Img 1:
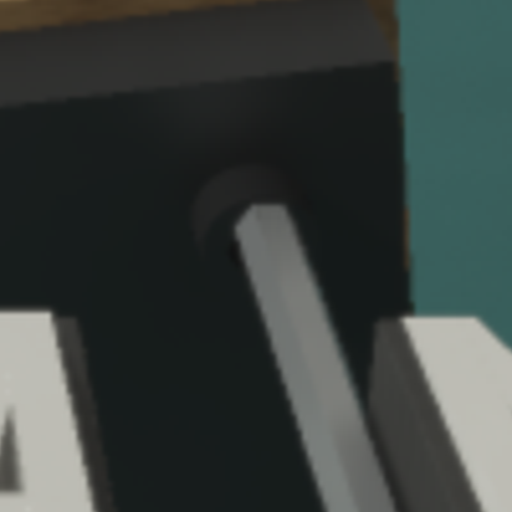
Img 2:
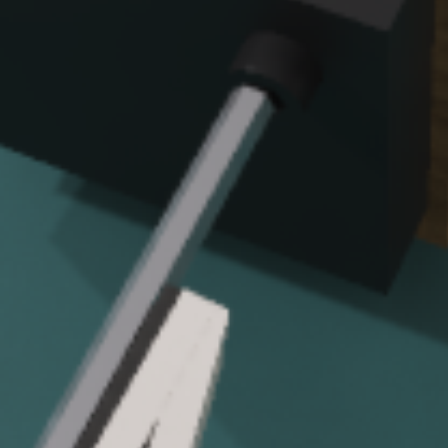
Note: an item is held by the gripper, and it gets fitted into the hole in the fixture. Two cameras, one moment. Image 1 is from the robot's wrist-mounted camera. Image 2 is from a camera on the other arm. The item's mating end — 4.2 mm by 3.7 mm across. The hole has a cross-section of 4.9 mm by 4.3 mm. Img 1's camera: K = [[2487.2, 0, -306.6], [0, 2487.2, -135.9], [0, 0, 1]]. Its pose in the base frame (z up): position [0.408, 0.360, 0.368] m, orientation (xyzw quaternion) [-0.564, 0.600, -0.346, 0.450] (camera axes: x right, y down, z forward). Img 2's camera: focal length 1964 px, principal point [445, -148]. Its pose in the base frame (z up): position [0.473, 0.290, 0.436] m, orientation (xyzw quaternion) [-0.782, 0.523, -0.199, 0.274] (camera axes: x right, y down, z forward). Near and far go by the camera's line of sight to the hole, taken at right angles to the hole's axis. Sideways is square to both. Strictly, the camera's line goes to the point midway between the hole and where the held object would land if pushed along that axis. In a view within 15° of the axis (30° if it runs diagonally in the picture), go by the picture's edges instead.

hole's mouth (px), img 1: [261, 249]
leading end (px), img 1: [265, 226]
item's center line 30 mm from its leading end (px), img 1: [355, 486]
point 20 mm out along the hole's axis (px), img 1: [316, 411]
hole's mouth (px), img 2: [263, 98]
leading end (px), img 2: [254, 97]
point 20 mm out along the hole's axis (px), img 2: [167, 275]
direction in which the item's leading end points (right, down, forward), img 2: [0.37, -0.71, 0.60]
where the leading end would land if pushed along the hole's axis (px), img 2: [263, 82]
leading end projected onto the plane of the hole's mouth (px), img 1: [260, 213]
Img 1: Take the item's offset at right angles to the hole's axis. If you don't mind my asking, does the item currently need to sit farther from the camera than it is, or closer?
farther
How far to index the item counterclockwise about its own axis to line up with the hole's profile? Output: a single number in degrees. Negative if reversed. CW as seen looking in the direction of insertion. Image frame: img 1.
+8
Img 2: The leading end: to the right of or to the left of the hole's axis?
left
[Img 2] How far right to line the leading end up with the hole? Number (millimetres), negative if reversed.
+1
